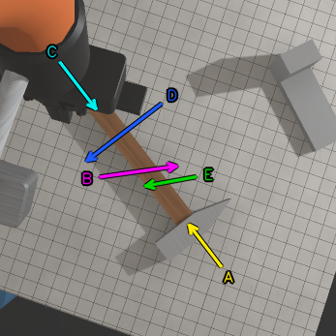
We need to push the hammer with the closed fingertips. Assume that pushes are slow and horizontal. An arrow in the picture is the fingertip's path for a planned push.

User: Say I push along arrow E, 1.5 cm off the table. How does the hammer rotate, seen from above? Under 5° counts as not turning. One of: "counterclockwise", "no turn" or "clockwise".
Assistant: counterclockwise
